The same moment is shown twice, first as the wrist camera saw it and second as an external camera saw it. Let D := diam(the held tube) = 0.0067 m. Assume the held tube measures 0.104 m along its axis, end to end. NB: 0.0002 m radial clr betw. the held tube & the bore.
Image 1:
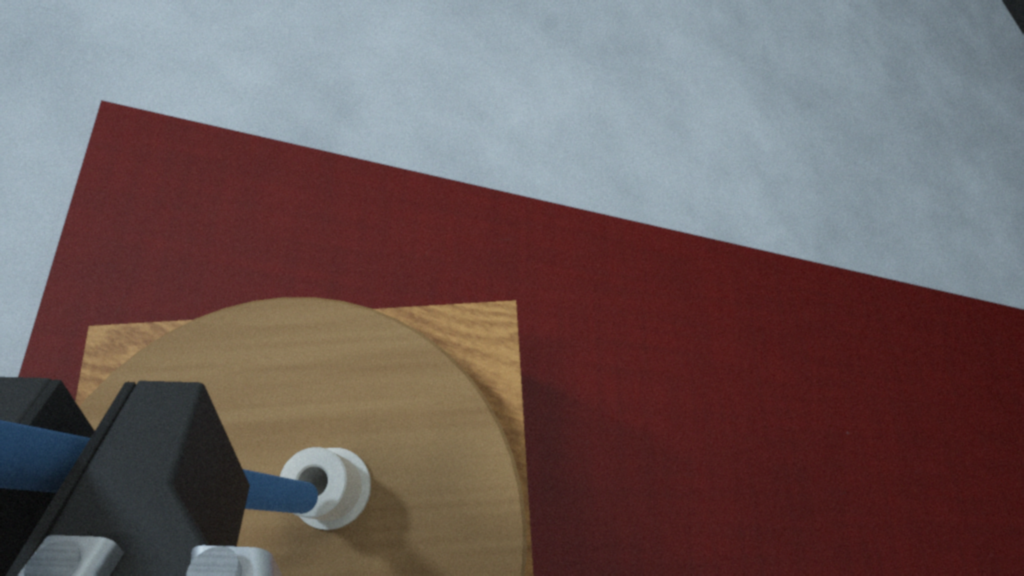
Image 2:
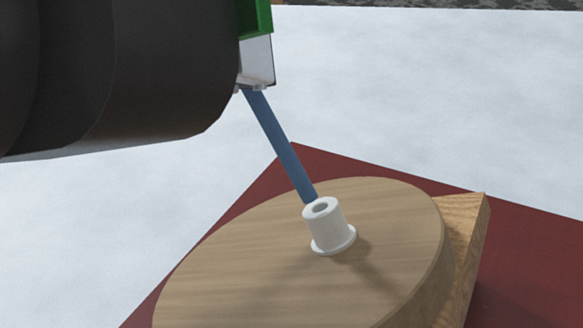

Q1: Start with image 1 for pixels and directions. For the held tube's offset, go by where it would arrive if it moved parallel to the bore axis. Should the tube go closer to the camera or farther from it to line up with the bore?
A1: Farther
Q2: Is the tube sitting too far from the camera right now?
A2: No
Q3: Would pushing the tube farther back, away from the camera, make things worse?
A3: No
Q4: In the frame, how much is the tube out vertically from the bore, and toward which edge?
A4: 3.7 mm, toward the bottom edge
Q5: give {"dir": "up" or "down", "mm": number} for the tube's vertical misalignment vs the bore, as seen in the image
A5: {"dir": "down", "mm": 3.7}
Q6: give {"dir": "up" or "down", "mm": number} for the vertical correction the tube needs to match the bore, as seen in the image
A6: {"dir": "up", "mm": 3.7}
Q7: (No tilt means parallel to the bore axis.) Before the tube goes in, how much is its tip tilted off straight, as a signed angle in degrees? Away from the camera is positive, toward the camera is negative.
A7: -4.7°
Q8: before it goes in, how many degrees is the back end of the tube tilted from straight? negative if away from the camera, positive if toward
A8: -4.7°
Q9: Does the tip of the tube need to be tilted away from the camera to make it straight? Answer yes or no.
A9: yes
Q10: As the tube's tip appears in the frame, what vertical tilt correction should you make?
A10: Tip tilted down
